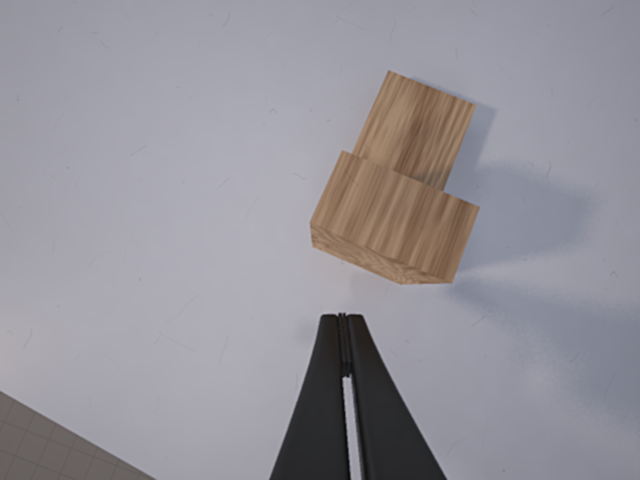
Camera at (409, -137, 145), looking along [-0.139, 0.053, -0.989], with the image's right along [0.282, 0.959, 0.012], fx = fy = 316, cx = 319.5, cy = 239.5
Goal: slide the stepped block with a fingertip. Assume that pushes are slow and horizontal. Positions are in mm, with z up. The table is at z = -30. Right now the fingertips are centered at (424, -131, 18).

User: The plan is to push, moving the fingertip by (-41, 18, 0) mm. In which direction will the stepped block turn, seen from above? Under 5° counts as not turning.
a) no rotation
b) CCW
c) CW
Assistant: c

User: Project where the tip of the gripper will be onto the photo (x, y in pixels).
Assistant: (354, 209)

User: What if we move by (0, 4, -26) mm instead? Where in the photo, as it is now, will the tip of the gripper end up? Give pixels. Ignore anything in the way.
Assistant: (344, 312)

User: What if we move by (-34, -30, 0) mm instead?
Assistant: (245, 258)

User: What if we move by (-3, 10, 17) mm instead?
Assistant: (369, 308)

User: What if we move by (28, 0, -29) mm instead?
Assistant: (354, 373)

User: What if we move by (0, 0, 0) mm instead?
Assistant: (342, 320)

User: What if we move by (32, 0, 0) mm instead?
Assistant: (366, 403)
